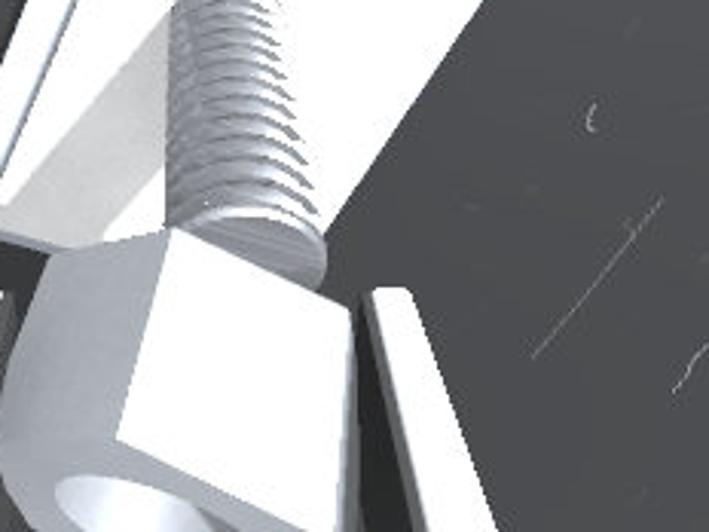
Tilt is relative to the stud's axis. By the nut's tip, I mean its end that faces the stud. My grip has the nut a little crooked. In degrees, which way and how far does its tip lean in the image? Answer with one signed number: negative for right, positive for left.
-15.0°
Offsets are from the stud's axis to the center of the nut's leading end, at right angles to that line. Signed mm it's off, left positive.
5 mm
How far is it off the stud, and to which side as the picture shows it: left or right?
5 mm to the left
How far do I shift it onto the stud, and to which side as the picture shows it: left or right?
5 mm to the right
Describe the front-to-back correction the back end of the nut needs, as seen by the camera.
Leaning toward the camera
